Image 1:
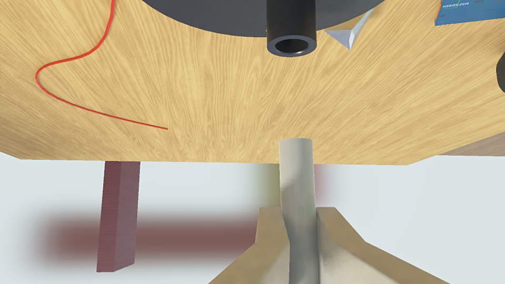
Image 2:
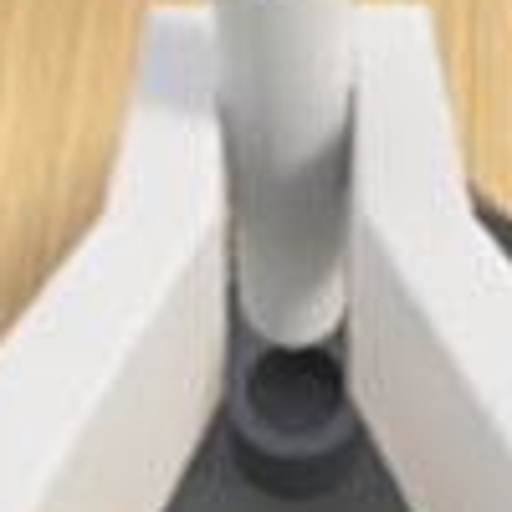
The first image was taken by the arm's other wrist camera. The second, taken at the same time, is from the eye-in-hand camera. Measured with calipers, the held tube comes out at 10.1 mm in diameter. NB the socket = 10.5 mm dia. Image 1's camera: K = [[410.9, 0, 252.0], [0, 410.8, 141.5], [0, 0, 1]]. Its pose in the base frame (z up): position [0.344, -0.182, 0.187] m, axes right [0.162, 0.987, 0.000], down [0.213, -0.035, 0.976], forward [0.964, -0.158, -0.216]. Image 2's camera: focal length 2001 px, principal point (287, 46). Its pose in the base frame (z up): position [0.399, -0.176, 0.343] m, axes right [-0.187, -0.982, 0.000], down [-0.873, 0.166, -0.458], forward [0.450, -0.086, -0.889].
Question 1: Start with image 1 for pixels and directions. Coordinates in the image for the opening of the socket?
(291, 46)
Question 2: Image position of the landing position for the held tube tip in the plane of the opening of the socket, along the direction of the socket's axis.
(293, 45)
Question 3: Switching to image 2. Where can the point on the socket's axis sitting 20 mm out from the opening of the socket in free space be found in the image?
(297, 325)
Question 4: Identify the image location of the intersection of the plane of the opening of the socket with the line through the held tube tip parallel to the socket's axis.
(292, 393)
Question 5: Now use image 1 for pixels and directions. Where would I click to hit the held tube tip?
(295, 141)
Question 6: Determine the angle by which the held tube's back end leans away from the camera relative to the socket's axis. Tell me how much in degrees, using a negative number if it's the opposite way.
2
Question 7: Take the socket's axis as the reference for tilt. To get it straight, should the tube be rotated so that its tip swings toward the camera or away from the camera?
Away from the camera
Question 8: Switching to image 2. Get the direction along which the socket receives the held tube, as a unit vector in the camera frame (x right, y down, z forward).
[0.00, 0.46, 0.89]
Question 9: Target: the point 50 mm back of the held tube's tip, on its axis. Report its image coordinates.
(282, 45)
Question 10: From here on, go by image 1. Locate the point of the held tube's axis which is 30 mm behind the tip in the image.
(299, 244)
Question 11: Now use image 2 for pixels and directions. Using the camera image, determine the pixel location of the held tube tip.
(293, 295)
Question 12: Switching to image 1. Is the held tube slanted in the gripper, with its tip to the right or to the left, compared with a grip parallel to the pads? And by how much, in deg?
left, 1°
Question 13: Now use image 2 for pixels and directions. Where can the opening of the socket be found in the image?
(296, 386)
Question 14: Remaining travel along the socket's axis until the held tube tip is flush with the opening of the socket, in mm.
31.0 mm
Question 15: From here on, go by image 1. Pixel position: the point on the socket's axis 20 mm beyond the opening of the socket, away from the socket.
(293, 107)
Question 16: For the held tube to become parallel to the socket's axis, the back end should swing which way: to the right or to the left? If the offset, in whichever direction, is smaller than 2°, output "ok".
ok
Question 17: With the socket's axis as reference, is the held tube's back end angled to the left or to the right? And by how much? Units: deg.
right, 1°
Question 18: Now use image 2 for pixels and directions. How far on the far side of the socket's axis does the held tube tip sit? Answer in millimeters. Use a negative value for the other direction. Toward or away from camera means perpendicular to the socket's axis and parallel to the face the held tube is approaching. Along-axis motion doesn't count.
-0.8
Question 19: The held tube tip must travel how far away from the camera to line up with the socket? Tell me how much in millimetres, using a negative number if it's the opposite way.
0.8
